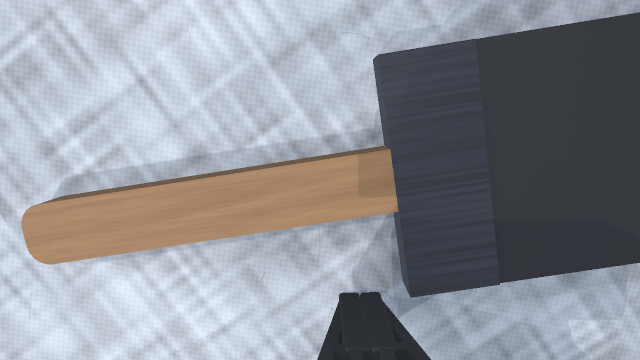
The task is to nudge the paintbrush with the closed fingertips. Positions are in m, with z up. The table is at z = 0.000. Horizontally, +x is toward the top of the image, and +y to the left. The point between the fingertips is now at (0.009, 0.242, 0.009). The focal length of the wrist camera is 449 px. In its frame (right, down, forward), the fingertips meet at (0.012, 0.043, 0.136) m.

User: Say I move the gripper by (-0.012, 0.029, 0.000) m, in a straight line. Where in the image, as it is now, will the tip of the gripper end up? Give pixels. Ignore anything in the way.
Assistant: (264, 359)

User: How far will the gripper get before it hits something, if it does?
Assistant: All the way
